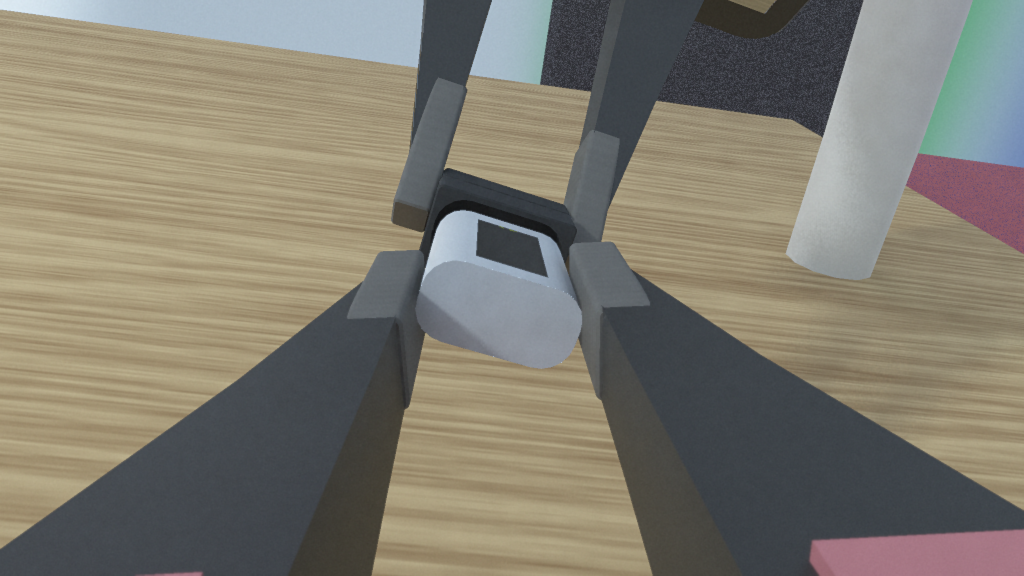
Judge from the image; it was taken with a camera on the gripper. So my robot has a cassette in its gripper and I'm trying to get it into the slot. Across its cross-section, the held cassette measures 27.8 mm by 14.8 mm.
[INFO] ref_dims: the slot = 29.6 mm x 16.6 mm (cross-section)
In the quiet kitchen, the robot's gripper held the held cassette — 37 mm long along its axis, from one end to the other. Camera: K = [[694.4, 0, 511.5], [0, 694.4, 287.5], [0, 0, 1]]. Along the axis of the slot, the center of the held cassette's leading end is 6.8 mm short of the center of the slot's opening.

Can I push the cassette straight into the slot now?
Yes. It's lined up and straight, so slide it straight in.

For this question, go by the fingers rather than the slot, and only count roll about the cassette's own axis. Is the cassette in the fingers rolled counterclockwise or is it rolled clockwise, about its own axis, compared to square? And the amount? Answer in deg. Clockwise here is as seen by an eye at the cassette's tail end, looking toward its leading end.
clockwise, 20°
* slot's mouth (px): (496, 246)
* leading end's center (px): (496, 254)
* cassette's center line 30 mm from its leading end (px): (498, 302)
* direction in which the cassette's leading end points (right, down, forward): [-0.03, -0.33, 0.94]
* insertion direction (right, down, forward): [-0.03, -0.33, 0.94]
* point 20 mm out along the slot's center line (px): (497, 273)
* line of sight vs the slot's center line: 16°
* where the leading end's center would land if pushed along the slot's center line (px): (496, 245)
